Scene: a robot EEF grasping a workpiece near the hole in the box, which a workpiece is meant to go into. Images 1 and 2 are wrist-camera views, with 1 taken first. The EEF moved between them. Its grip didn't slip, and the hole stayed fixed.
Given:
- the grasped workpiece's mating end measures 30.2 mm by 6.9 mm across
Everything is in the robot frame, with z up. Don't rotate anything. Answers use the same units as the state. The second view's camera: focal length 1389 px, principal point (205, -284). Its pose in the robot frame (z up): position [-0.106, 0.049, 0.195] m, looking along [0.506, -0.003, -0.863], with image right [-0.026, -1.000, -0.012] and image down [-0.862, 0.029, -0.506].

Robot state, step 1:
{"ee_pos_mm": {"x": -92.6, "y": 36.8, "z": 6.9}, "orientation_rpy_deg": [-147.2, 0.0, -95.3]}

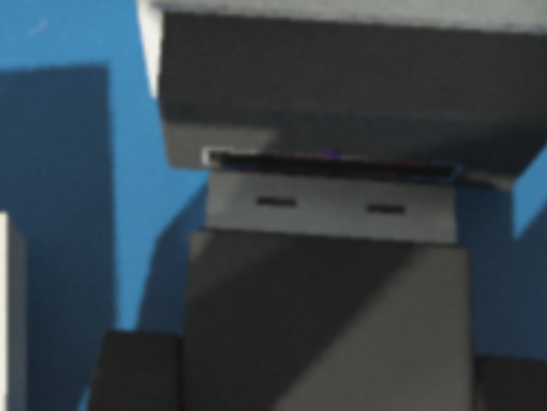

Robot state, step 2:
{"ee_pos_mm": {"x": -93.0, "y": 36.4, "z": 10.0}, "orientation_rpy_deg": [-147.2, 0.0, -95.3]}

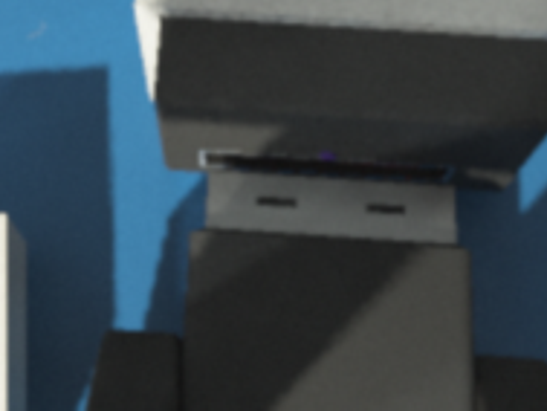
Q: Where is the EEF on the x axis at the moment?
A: -93.0
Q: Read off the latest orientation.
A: [-147.2, 0.0, -95.3]
